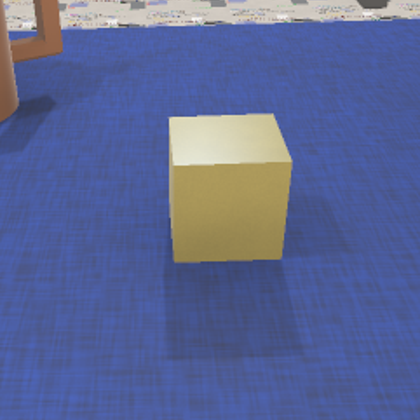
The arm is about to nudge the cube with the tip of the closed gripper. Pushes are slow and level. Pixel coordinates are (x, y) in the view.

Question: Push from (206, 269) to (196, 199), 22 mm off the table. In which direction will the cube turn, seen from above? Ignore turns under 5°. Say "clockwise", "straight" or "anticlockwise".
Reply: clockwise
